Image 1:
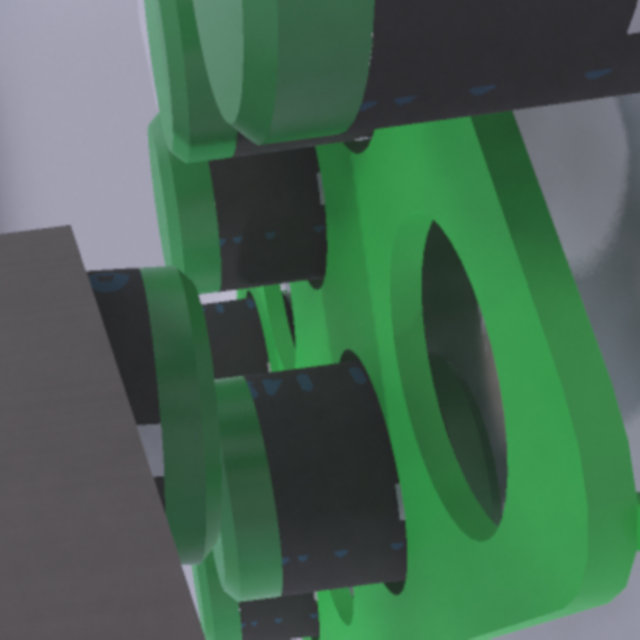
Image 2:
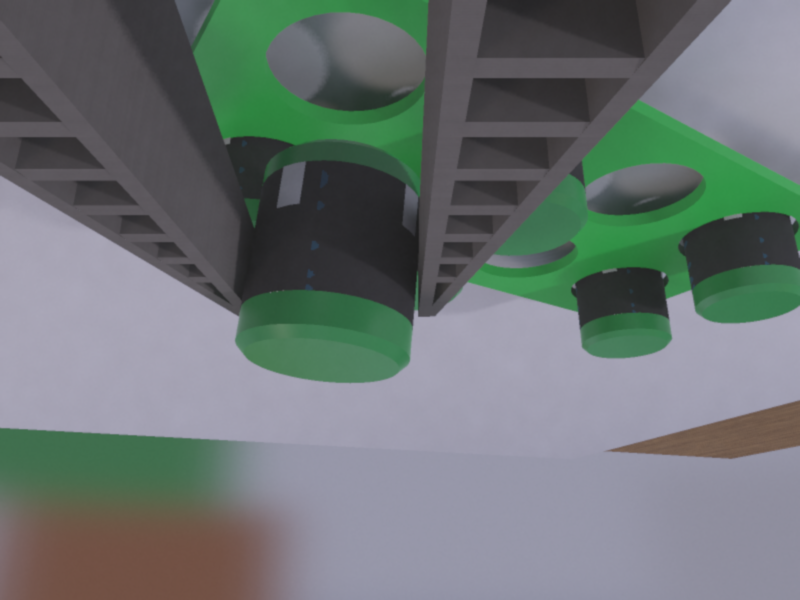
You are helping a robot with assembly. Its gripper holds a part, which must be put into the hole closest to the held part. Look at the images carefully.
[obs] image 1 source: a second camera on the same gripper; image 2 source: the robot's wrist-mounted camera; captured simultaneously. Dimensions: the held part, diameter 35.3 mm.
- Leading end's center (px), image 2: (345, 180)
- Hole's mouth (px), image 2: (347, 74)
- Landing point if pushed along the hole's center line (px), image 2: (349, 73)
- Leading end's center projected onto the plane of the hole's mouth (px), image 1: (441, 376)
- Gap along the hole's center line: 30 mm
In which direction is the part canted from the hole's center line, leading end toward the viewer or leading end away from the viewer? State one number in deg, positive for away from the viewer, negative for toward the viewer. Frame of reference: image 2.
-1
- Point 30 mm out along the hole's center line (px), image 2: (343, 182)
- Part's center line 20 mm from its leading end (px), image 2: (335, 261)
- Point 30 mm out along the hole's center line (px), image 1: (196, 404)
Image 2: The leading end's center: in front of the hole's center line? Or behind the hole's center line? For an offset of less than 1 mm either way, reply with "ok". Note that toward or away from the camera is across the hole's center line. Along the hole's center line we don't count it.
ok
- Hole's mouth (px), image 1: (440, 371)
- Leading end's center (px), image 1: (200, 409)
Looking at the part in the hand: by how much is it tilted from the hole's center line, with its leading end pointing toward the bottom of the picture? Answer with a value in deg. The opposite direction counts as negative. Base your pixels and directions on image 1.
4
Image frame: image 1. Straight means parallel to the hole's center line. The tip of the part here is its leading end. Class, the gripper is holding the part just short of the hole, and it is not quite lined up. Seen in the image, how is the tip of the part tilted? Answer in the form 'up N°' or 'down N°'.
down 4°
